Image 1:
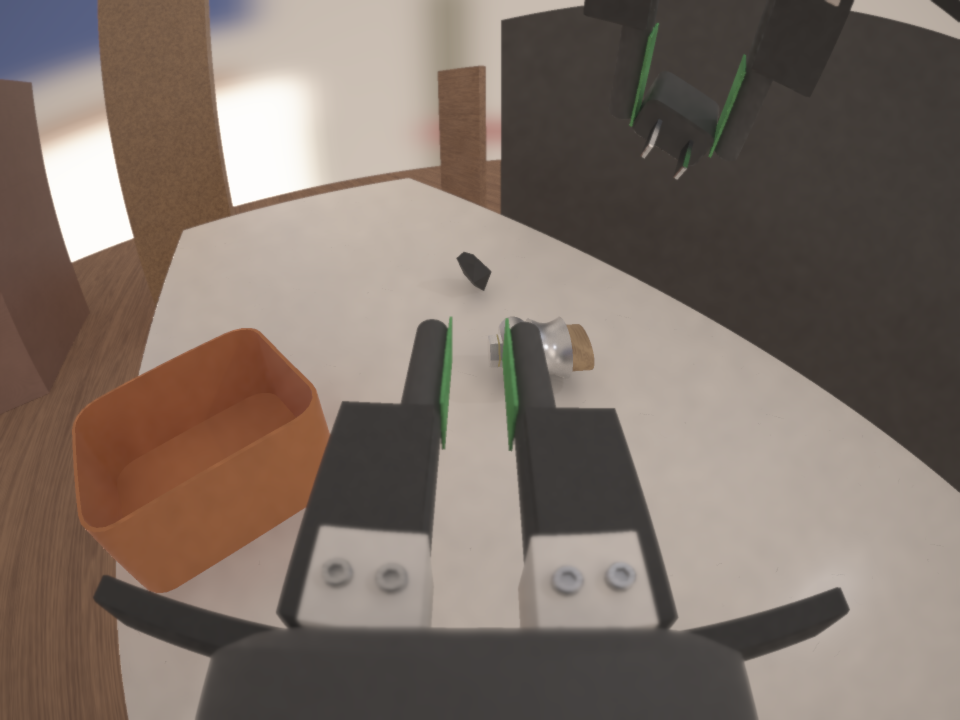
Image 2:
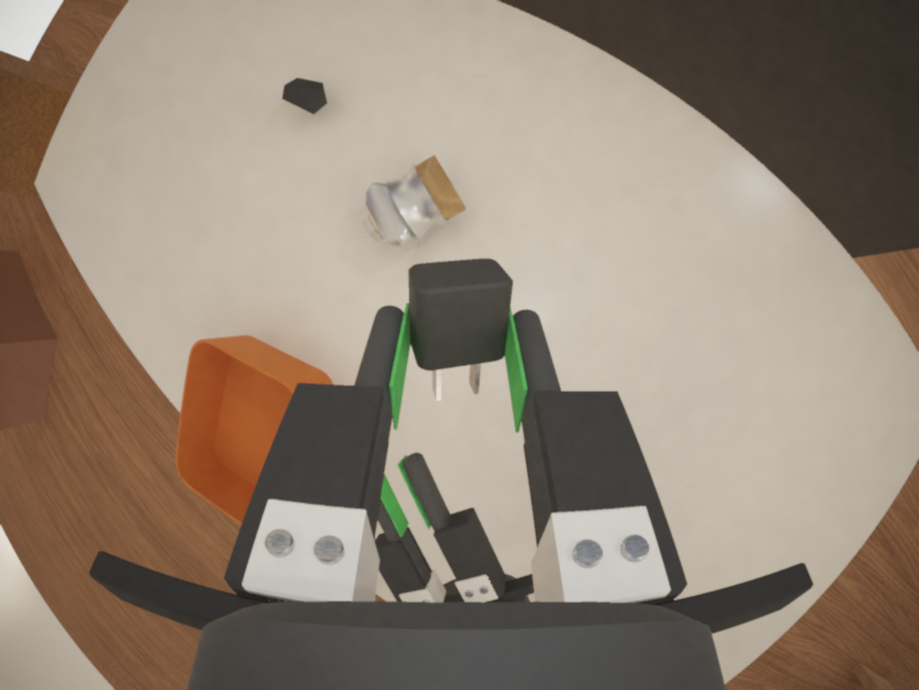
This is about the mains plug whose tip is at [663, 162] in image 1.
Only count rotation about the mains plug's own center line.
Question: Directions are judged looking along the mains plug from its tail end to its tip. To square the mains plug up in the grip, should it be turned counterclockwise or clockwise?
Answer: clockwise
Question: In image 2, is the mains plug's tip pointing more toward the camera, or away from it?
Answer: away
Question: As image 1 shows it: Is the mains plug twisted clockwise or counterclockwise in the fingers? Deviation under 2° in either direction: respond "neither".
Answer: clockwise
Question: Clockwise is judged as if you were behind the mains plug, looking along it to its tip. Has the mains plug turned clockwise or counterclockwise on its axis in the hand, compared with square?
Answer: counterclockwise
